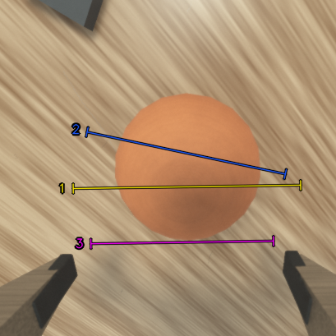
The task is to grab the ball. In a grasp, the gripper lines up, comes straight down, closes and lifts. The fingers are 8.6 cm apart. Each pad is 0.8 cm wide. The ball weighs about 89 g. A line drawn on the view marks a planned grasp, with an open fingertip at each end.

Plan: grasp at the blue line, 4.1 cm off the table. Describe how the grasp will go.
It's held firmly, and lifts cleanly.
